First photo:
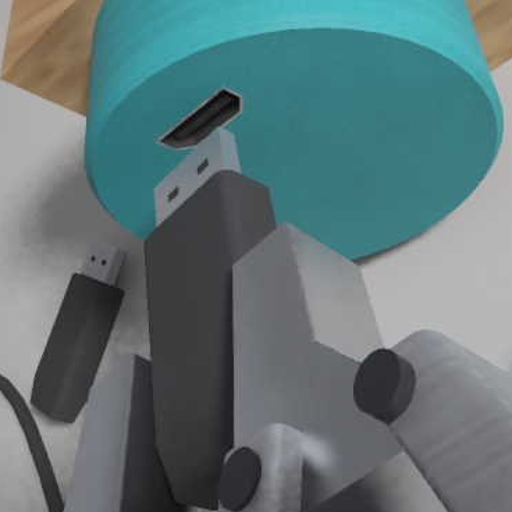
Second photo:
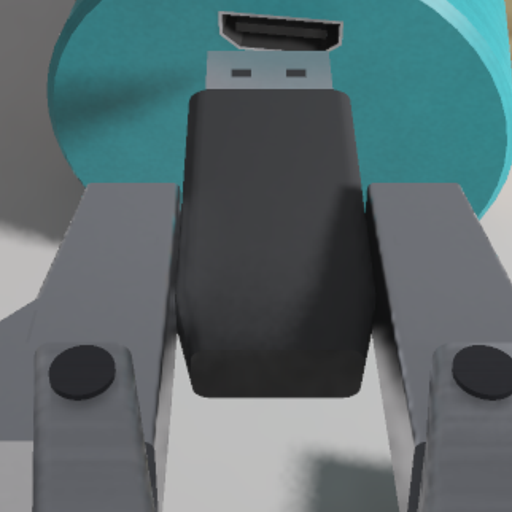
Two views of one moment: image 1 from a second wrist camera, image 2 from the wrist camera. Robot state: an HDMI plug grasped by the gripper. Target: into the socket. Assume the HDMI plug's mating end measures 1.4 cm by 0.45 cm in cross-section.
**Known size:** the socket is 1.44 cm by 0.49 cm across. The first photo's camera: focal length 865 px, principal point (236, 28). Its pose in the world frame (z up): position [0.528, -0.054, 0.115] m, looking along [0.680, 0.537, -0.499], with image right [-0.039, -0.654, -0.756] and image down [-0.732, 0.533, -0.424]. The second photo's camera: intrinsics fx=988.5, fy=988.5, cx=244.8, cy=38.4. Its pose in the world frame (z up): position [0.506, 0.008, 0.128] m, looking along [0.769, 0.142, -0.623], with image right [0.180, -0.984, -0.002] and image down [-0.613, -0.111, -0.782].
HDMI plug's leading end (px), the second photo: (267, 65)
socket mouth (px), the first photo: (203, 122)
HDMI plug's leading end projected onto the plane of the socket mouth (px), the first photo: (196, 122)
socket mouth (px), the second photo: (280, 34)
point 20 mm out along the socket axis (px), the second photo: (258, 149)
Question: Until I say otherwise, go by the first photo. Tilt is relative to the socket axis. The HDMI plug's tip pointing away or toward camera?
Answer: away
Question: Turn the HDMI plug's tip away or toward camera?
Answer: toward
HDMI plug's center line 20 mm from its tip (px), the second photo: (271, 188)
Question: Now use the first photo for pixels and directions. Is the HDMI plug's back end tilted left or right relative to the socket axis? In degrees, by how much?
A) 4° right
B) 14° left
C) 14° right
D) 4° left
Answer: A
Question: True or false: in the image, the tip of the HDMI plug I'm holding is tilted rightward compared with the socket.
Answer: False
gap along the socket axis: 6.9 mm
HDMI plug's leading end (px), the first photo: (198, 163)
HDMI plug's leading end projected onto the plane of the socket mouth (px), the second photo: (274, 29)
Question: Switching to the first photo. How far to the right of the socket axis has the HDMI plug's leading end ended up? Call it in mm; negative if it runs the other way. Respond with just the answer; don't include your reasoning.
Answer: -1.0
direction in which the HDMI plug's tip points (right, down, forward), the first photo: [-0.13, -0.61, 0.78]
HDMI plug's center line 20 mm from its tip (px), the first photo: (214, 288)
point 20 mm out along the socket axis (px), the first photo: (209, 248)
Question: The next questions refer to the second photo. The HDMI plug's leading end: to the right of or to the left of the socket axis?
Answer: left
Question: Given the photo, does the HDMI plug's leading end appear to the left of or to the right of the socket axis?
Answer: left
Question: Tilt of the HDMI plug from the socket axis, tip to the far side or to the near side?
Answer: far side
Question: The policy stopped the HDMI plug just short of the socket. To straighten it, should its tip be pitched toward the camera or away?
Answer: Its tip should be pitched toward the camera.
